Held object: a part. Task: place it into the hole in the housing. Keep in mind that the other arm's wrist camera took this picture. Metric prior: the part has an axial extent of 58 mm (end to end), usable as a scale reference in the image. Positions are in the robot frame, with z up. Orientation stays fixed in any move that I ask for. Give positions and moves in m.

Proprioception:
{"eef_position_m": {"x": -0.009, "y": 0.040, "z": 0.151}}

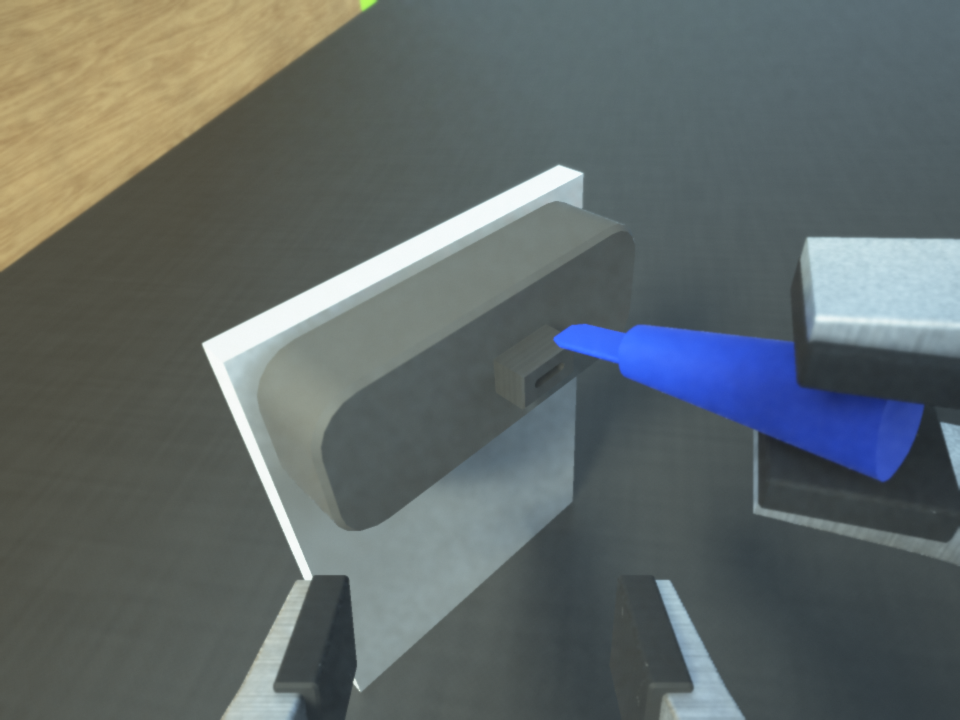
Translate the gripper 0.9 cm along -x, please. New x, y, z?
{"x": -0.018, "y": 0.040, "z": 0.151}
